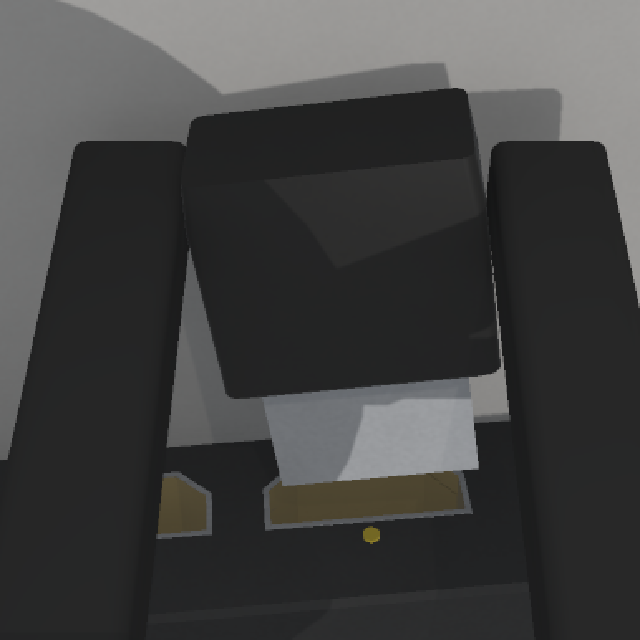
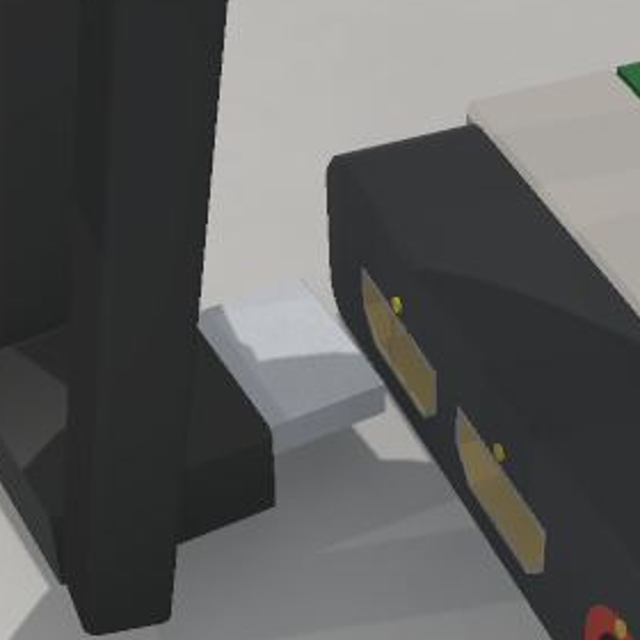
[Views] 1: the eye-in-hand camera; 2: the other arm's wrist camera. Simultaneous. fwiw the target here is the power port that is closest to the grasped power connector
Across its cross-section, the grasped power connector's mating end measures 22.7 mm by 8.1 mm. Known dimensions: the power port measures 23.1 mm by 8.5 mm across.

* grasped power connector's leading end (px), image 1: (379, 452)
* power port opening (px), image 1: (364, 488)
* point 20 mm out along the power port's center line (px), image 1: (364, 369)
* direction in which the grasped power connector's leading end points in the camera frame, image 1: [0.13, 0.82, 0.56]
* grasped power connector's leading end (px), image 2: (343, 351)
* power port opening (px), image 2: (398, 350)
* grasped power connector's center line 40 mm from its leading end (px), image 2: (49, 461)
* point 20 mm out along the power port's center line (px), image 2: (250, 389)
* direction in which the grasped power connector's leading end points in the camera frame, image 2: [0.87, -0.37, 0.31]
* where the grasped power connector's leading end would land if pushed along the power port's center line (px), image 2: (393, 338)
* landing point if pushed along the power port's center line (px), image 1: (379, 492)
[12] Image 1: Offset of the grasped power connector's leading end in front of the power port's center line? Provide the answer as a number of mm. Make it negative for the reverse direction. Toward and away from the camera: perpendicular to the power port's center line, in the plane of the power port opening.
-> 0
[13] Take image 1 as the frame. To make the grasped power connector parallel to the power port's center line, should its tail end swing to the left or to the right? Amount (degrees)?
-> right, 7°
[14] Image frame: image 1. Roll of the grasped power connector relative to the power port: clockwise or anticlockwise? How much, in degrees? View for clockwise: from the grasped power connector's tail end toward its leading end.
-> clockwise, 5°
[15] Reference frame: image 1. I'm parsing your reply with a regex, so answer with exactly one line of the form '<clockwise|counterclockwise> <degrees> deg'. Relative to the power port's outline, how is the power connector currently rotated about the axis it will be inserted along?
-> clockwise 5 deg
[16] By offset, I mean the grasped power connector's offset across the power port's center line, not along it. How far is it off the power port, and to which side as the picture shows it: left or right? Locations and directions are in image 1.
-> 2 mm to the right
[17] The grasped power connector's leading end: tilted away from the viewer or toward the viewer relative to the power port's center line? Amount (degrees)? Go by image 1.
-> toward, 1°
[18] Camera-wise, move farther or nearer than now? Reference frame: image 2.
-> Nearer
